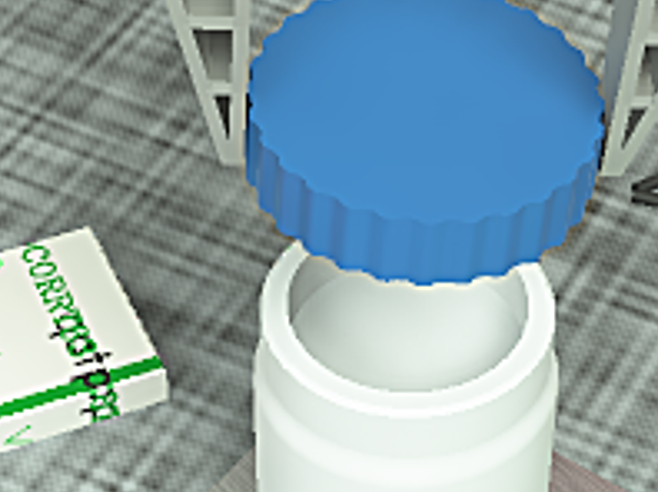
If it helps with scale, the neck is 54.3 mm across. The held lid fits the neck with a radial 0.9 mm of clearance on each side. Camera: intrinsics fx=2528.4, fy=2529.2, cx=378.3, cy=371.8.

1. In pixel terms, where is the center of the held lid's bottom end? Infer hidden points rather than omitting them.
[419, 159]
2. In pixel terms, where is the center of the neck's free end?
[408, 302]
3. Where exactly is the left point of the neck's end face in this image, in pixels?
[266, 298]
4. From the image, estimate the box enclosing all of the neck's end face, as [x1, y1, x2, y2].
[266, 204, 549, 408]
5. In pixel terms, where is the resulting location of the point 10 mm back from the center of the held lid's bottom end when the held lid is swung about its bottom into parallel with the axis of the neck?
[420, 115]
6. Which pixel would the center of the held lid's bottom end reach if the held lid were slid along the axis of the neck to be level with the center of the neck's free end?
[414, 312]
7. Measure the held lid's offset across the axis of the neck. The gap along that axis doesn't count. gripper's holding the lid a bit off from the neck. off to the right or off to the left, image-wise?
to the right
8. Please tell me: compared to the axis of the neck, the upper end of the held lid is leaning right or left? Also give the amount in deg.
right, 3°
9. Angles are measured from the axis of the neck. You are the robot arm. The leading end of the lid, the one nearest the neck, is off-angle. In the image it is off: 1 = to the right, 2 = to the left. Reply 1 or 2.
2
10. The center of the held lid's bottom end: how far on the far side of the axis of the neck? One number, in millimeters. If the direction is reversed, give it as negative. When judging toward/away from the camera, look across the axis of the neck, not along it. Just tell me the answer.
-2.3
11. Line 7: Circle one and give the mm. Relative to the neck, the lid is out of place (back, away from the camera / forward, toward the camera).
Forward, toward the camera, 2.3 mm
